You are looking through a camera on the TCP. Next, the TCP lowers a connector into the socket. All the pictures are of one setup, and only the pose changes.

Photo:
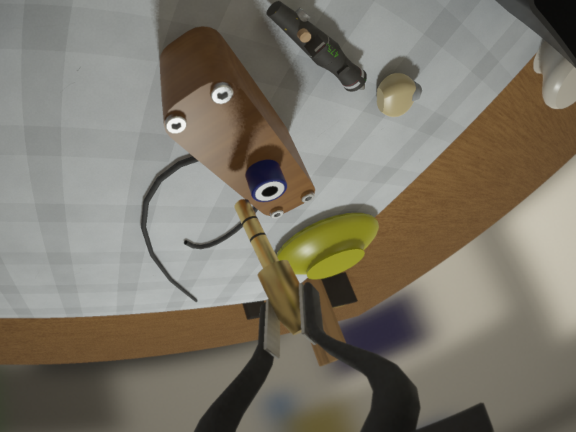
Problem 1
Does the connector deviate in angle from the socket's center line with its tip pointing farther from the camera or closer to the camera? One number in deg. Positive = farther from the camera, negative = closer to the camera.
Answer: -3
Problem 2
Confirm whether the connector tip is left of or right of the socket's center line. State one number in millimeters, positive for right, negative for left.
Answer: -12.1
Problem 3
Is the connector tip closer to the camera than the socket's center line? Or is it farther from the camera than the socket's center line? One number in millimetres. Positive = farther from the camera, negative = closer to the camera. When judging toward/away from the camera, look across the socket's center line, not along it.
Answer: 0.3
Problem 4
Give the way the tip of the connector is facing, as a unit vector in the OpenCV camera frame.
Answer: [-0.44, -0.79, 0.43]

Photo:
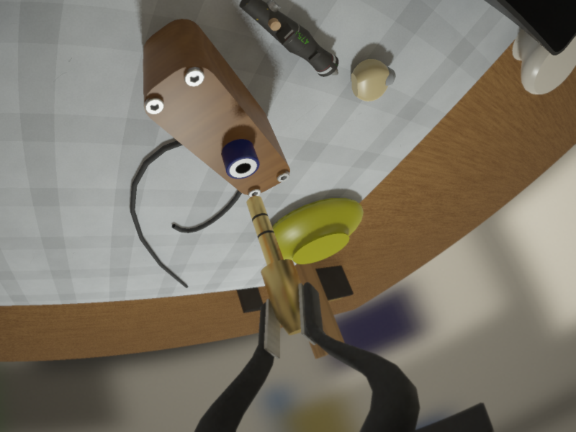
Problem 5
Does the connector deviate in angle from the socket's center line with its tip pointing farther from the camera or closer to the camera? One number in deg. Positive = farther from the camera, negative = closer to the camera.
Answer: 0
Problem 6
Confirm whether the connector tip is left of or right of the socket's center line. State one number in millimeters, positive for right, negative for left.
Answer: 0.0
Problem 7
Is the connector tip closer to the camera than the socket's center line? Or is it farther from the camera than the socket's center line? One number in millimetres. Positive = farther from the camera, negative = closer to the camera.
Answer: 0.0
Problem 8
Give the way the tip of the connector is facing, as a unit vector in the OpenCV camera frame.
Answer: [-0.32, -0.82, 0.46]

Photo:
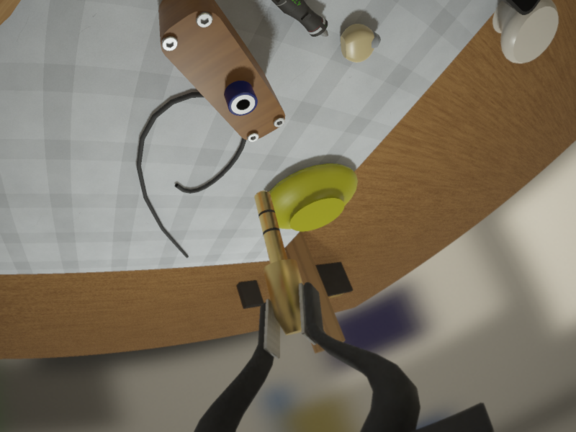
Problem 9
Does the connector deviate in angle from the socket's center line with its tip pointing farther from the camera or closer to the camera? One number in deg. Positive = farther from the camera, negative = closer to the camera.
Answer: -2
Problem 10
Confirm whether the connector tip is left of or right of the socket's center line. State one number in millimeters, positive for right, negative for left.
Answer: -5.8
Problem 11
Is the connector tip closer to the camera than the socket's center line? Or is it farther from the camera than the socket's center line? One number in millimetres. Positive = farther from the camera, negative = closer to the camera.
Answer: 1.2
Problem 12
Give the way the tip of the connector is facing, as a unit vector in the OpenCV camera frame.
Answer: [-0.25, -0.87, 0.43]

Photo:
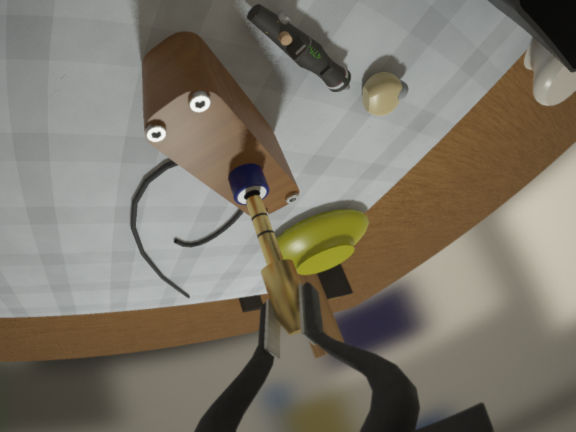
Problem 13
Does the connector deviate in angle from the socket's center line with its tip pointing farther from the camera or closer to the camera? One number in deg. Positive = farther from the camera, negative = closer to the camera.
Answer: 0
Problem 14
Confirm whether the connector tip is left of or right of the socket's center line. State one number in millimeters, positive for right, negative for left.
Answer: -0.1
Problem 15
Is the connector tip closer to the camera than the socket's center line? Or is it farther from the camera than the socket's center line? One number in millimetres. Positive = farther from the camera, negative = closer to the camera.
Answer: -0.1
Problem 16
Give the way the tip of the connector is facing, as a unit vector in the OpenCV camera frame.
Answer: [-0.33, -0.83, 0.45]

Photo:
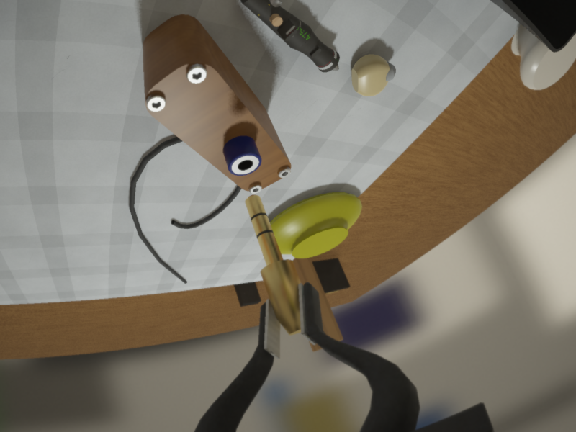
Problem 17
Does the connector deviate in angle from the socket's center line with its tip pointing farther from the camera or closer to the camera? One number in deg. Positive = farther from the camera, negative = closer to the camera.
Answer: 0
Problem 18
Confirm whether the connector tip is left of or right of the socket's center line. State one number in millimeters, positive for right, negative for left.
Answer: -1.9
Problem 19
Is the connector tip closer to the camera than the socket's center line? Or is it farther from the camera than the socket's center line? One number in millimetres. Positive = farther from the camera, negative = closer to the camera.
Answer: -0.2
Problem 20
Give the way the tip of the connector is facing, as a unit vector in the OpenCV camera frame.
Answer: [-0.34, -0.83, 0.44]

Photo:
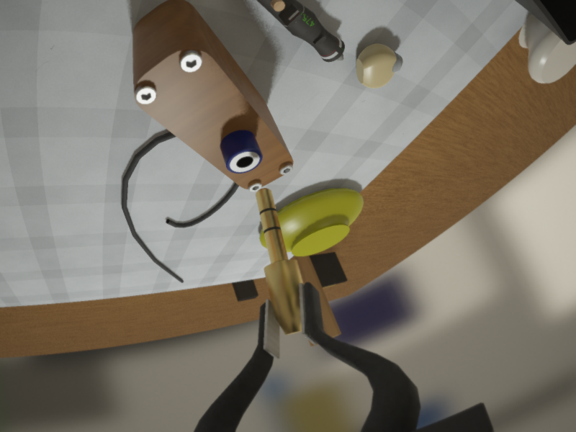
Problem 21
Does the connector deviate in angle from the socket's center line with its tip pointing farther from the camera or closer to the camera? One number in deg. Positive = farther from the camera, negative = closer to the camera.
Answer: -2
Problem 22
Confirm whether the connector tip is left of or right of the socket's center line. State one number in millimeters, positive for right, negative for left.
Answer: 2.6
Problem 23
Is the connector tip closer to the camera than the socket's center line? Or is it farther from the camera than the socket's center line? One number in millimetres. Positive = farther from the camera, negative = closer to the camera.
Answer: 6.6
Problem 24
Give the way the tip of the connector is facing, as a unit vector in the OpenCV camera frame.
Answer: [-0.23, -0.89, 0.39]

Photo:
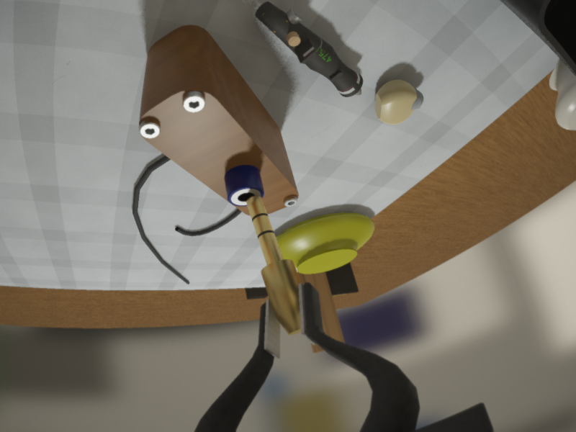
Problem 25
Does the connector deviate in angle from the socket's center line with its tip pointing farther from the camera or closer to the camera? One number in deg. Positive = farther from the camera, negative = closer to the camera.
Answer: 2
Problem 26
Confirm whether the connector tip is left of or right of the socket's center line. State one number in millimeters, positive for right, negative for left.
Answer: 2.7
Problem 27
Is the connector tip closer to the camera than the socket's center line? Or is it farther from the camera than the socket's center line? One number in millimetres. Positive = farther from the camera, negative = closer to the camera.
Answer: 1.7
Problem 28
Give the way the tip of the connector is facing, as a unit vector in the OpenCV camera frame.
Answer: [-0.32, -0.82, 0.46]

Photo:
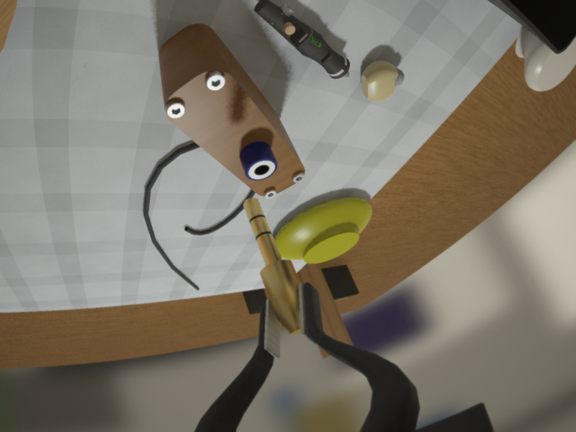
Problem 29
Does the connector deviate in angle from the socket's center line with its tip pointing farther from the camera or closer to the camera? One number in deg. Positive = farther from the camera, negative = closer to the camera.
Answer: 0
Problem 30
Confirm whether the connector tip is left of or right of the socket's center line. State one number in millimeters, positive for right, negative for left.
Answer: -8.9
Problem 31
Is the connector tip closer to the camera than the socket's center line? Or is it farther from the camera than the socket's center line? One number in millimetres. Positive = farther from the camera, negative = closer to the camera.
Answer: -3.3
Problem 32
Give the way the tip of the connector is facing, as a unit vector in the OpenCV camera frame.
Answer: [-0.35, -0.81, 0.48]
